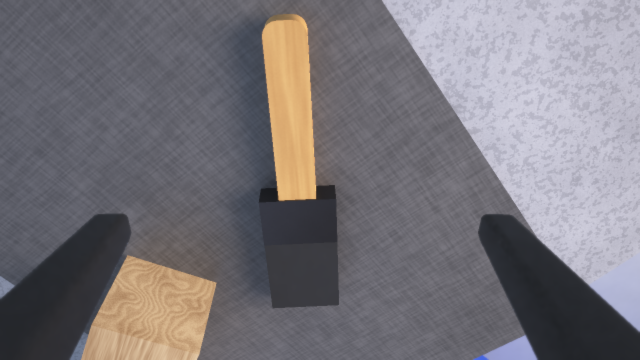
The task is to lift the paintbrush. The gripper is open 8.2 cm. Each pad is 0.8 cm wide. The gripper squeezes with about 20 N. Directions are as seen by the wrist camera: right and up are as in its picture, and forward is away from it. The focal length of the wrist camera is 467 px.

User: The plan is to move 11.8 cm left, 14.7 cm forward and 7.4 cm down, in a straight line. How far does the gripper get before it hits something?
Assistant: About 16.8 cm

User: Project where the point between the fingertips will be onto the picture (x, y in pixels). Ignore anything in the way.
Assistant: (99, 334)

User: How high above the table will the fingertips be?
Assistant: 2.0 cm
